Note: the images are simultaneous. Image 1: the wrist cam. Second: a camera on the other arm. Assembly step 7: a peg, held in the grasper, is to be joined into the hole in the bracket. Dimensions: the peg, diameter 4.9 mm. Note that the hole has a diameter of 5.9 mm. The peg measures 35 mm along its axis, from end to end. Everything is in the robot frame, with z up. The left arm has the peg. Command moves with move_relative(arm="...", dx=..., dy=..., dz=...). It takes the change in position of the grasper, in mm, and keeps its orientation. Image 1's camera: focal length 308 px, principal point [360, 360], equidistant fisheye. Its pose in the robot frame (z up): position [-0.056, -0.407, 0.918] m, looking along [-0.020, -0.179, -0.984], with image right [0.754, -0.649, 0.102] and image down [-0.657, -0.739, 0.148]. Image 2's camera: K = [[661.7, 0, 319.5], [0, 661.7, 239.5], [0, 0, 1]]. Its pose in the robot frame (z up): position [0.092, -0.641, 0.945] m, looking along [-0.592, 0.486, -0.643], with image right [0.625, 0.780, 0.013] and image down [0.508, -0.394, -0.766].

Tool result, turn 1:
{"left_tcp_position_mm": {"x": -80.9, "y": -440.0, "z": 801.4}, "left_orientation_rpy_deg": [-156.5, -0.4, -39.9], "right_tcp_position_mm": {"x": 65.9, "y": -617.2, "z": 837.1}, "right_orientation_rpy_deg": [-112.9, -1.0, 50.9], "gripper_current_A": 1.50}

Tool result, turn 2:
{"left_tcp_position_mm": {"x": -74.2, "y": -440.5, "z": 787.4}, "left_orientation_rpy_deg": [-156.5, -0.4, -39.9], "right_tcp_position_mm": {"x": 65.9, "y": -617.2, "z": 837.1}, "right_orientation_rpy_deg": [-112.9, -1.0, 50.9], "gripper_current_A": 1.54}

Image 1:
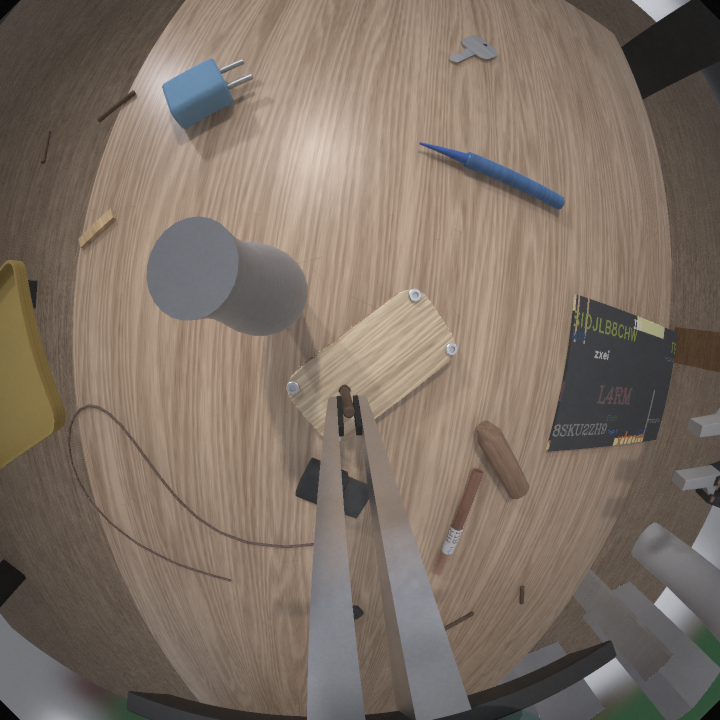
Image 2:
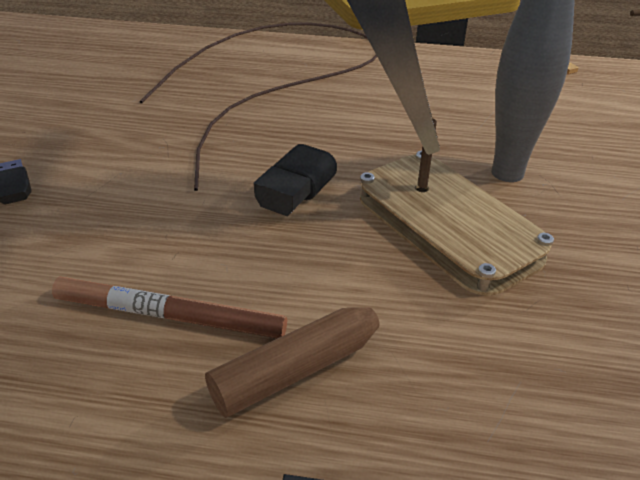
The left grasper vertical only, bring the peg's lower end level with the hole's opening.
move_relative(arm="left", dx=0.0, dy=0.0, dz=-1.2)
